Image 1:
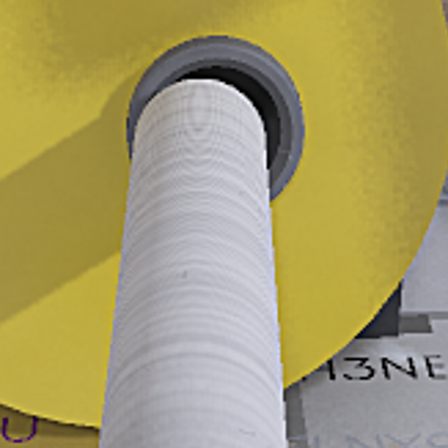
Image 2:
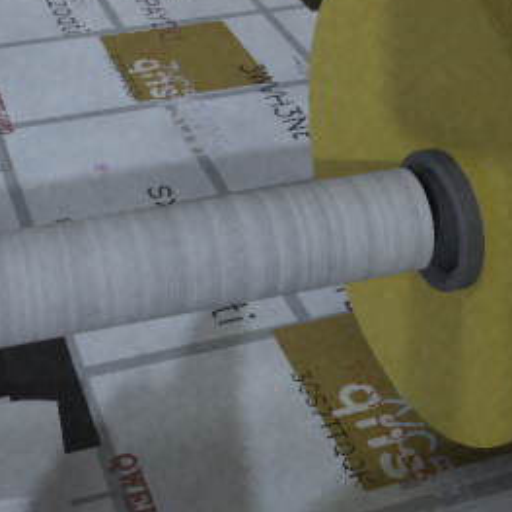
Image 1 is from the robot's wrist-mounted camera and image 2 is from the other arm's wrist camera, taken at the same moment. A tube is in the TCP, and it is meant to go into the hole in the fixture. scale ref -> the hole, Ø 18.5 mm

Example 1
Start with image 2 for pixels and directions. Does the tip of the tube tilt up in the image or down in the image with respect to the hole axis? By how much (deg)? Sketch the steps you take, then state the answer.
Tip at (409, 218)
50 mm back along its center line: (141, 264)
If it were straight, that would be at (143, 270)
The difference has a component of 6.8 px up in the image
At about 6.12 px/mm, that's 6.8 / 6.12 = 1.1 mm
Its back end leans asin(1.1 / 50) = 1° that way, so its tip points down in the image
Answer: down, 1°
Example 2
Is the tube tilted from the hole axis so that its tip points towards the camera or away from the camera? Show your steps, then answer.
Tip at (409, 218)
50 mm back along its center line: (141, 264)
If it were straight, that would be at (143, 270)
The difference has a component of 1.8 px away from the camera
At about 1.35 px/mm, that's 1.8 / 1.35 = 1.3 mm
Its back end leans asin(1.3 / 50) = 1° that way, so its tip points towards the camera
Answer: towards
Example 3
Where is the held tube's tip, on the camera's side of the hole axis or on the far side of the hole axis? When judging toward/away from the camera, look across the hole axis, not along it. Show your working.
Image 2: tip at (409, 218), hole at (427, 221)
Image 1: tip at (199, 145), hole at (215, 137)
Let g be the gap along the axis, d the offset away from image 2's camera, and s the offset downward in image 2
s ≈ -1.2 mm
In image 2 it looks 2.9 mm out along the axis: 0.89 g + 0.45 d = 2.9
In image 1 it looks -2.3 mm across the axis (right is positive): -0.83 d + 0.55 s = -2.3
Solving: g = 2.3 mm, d = 2.0 mm
Answer: far side
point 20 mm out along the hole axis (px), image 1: (221, 193)
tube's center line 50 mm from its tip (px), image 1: (196, 309)
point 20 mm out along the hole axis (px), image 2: (325, 242)
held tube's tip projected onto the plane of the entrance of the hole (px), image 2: (421, 215)
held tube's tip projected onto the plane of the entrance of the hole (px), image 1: (199, 139)
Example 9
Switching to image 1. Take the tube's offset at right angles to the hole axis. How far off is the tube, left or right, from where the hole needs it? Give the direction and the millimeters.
2.3 mm left
